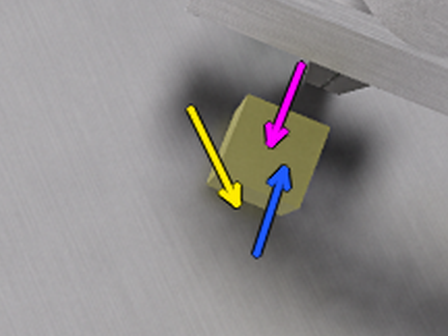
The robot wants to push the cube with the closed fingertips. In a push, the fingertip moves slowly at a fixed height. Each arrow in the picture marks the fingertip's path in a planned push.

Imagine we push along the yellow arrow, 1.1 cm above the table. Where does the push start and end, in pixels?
From (190, 108) to (236, 203)

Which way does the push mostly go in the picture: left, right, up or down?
down

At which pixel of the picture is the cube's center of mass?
(265, 157)

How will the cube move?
It slides, and turns counterclockwise by about 40° (seen from above).
